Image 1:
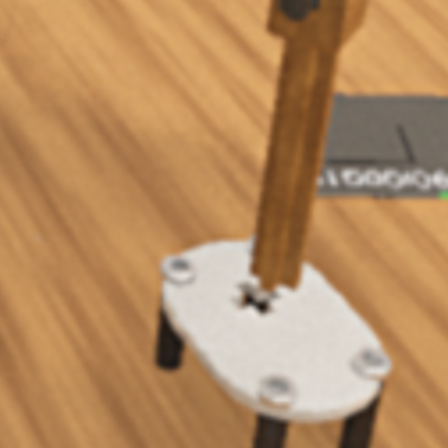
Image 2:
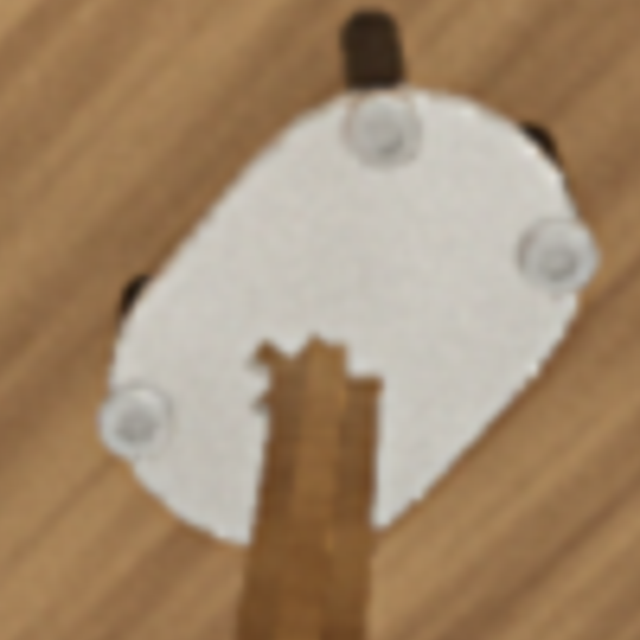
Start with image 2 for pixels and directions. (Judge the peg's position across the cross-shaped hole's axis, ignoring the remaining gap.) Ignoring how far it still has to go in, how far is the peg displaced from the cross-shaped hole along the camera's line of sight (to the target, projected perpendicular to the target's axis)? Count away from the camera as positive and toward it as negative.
-3.1 mm
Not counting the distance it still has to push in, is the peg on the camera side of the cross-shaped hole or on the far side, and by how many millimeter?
On the camera side, 3.1 mm.
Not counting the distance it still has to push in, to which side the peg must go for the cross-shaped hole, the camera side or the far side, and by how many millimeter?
To the far side, 3.1 mm.
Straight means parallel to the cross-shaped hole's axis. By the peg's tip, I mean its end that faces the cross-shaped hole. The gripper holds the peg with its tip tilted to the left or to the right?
The tip is tilted to the right.
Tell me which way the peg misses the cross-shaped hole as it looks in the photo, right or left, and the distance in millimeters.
Right, 2.4 millimeters
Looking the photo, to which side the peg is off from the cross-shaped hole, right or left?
Right
